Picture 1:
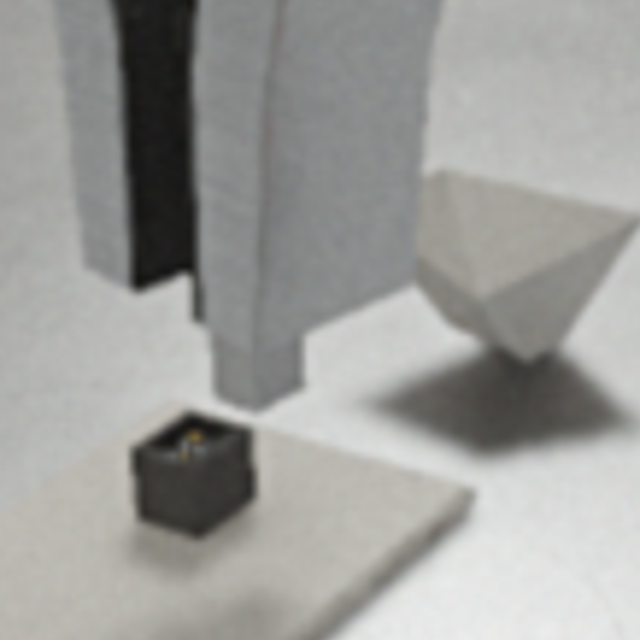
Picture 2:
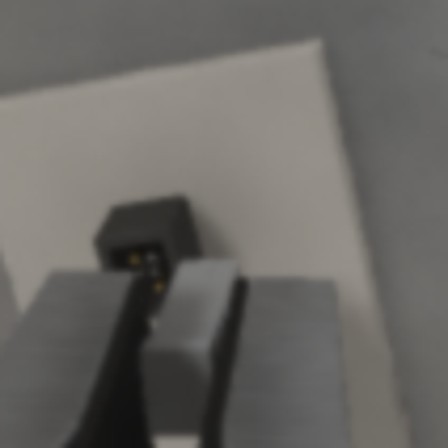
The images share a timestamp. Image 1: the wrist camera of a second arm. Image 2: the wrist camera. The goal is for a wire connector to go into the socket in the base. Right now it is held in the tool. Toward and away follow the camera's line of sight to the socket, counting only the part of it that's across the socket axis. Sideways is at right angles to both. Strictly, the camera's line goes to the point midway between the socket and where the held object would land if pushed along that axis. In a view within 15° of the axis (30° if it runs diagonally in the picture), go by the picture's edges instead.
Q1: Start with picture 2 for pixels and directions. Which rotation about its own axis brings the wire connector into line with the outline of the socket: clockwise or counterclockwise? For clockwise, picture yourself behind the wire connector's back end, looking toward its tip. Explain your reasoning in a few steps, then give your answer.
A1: Across its tip, its midline runs from (186, 293) to (242, 291)
Matched to the socket, that would run from (186, 296) to (242, 288)
So it's rolled about 8° clockwise
Answer: counterclockwise

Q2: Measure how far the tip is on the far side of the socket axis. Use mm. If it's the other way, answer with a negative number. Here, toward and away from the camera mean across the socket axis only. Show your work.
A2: Picture 2: tip at (214, 292), socket at (143, 277)
Picture 1: tip at (260, 396), socket at (191, 436)
Let g be the gap along the axis, d the offset away from picture 2's camera, and s the offset to the right in picture 2
s ≈ 8.3 mm
In picture 2 it looks -1.7 mm out along the axis: 0.49 g + 0.87 d - 0.04 s = -1.7
In picture 1 it looks 3.9 mm out along the axis: 0.88 g - 0.14 d - 0.45 s = 3.9
Solving: g = 7.7 mm, d = -5.9 mm
Answer: -5.9

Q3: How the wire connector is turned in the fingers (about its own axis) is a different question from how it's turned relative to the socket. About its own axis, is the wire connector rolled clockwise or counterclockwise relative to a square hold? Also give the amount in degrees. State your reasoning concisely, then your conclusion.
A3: Across its tip, its midline runs from (186, 293) to (242, 291)
Square in the fingers, that would run from (186, 291) to (243, 294)
So it's rolled about 5° counterclockwise
Answer: counterclockwise, 5°

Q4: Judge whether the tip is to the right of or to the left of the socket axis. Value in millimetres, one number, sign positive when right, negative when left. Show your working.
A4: Tip at (214, 292), socket at (143, 277)
Gap along the axis ≈ 7.7 mm
Pushed straight in, it lands at (224, 262)
Its miss has a component of 69.6 px right
Scale that way ≈ 8.43 px/mm
Offset = 69.6 / 8.43 = 8.3 mm
Answer: 8.3

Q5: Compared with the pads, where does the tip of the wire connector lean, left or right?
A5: right

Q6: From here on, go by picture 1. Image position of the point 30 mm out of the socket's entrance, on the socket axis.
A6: (173, 196)

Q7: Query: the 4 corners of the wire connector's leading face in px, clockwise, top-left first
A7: (213, 402), (264, 374), (307, 390), (255, 418)

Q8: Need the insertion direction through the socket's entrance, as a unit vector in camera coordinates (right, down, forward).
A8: [0.08, 0.87, 0.49]

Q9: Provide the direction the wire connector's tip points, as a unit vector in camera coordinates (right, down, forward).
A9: [0.08, 0.87, 0.49]

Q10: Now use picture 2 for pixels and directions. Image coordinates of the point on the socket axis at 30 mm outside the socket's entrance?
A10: (81, 412)

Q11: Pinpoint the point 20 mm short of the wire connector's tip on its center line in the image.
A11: (182, 384)

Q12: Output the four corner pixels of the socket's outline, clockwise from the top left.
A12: (106, 248), (162, 239), (180, 305), (125, 313)

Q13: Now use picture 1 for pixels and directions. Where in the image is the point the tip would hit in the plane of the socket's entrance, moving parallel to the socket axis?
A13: (263, 456)
